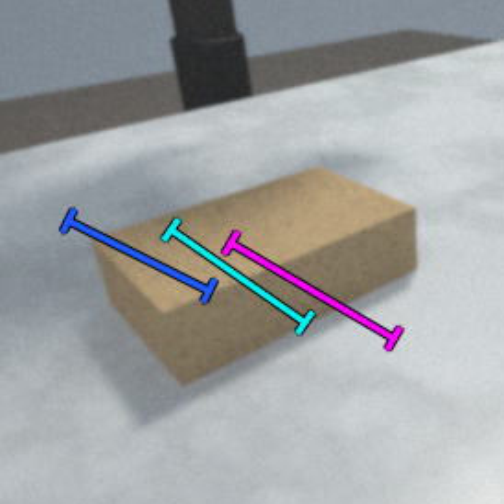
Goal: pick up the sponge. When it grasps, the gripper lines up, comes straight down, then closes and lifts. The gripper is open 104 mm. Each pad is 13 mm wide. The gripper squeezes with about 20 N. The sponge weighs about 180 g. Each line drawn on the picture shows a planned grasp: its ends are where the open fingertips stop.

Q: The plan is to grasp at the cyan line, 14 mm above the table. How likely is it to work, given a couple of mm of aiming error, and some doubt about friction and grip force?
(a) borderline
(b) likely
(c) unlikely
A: b
